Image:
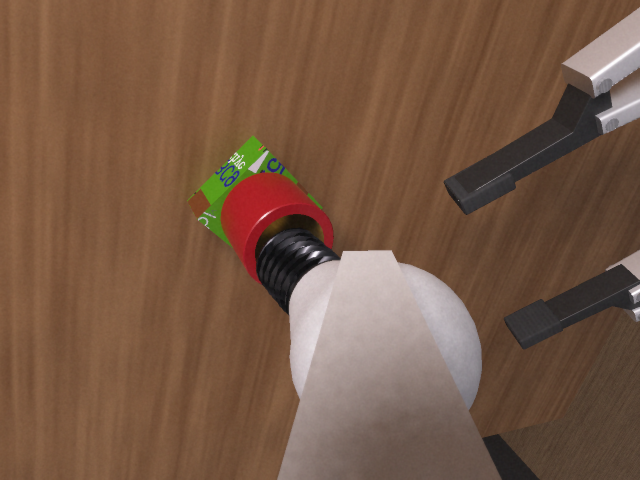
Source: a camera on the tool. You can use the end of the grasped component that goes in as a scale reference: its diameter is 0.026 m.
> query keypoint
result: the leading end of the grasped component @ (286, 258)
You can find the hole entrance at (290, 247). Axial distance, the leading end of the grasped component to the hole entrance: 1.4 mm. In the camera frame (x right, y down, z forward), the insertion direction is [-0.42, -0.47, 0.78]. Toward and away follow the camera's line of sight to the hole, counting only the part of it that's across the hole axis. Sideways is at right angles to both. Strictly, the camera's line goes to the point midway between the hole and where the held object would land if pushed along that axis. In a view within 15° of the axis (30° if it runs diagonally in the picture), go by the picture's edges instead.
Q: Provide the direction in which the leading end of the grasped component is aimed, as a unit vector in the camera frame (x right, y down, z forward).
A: [-0.52, -0.44, 0.74]
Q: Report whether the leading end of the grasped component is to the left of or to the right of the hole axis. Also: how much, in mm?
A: Left, 3.4 mm
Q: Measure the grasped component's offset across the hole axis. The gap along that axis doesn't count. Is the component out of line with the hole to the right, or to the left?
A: left
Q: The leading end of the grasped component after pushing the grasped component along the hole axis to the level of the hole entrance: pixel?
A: (285, 256)
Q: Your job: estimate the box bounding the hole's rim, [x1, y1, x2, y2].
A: [255, 214, 324, 279]
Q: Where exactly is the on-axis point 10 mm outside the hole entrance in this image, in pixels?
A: (301, 261)
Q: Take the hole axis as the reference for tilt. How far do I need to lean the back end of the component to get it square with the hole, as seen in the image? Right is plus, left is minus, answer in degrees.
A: -5.5°
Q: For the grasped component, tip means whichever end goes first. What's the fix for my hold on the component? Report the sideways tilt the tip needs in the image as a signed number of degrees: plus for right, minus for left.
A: 5.5°
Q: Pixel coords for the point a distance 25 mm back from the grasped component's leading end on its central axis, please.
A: (323, 294)
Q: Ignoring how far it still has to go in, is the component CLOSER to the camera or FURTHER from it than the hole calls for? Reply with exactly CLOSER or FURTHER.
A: FURTHER
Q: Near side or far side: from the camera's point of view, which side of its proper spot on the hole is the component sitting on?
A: Far side
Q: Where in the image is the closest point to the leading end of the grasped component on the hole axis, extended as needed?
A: (291, 249)
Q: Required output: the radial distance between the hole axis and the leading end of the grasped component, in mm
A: 3.9 mm
